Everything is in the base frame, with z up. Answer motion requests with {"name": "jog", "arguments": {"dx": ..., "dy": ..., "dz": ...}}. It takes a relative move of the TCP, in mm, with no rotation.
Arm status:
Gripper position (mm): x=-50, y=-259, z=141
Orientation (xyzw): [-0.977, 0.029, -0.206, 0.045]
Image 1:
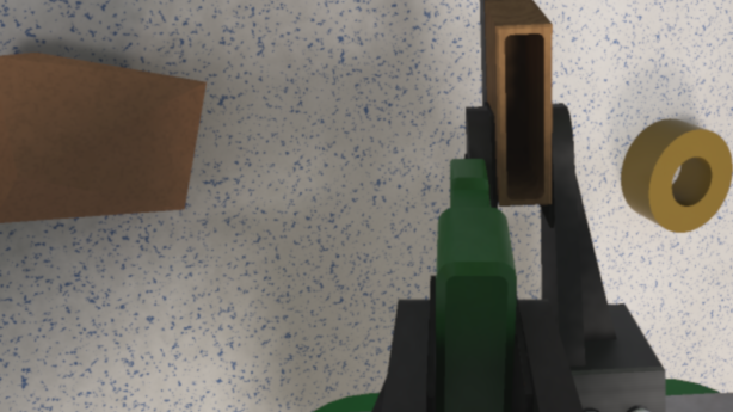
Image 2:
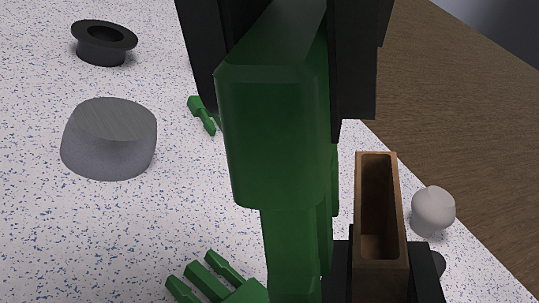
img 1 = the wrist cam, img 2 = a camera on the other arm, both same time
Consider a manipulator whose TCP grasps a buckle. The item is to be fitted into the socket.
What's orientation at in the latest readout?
[-0.977, 0.029, -0.206, 0.045]
